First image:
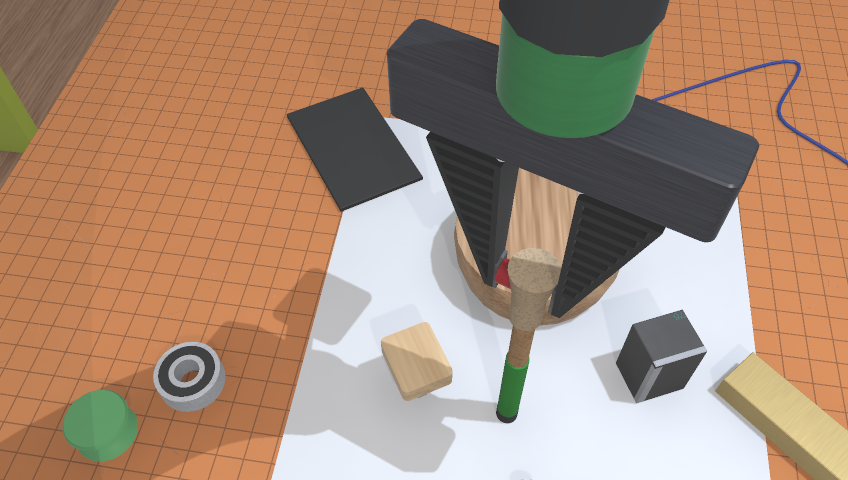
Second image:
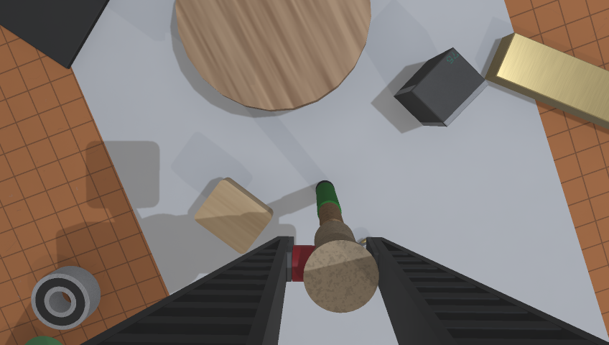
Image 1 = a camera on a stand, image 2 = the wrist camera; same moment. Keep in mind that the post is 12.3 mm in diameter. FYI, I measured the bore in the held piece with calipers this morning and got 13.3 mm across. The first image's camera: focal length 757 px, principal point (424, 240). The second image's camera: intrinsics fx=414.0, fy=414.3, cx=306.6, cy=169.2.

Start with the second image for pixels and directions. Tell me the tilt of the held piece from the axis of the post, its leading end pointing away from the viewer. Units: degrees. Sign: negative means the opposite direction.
0
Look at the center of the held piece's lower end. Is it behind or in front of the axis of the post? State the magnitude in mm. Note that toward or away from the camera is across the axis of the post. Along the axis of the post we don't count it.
1.1 mm behind
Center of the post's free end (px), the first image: (524, 324)
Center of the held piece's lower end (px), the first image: (525, 316)
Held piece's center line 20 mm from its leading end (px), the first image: (529, 296)
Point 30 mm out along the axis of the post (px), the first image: (530, 295)
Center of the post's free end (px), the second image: (333, 231)
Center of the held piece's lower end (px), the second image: (334, 240)
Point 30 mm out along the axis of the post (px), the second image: (336, 251)
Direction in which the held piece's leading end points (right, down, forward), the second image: [0.01, -0.12, 0.99]
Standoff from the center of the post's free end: 10.3 mm
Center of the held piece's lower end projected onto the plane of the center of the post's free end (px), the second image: (333, 233)
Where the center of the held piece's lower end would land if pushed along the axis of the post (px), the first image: (523, 325)
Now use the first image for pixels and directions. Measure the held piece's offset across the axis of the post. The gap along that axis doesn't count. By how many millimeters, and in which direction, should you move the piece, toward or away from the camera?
1.1 mm away from the camera
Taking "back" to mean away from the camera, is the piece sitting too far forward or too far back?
too far forward
